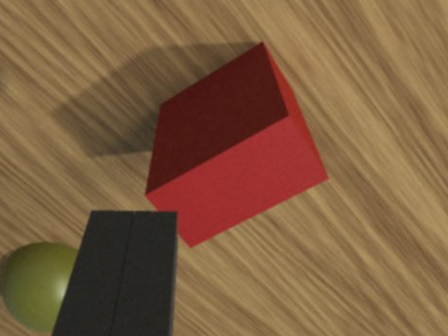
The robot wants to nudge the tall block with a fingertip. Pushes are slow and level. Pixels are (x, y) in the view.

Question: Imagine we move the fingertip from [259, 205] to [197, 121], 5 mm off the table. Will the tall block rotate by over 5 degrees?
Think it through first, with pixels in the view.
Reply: In the view, it goes mostly up.
The center of mass is at [230, 134]. Projected to the push's height, it's at [226, 101].
The push's line passes left of the center of mass.
Pushing up, left of the center of mass, turns it clockwise.
Answer: Yes.
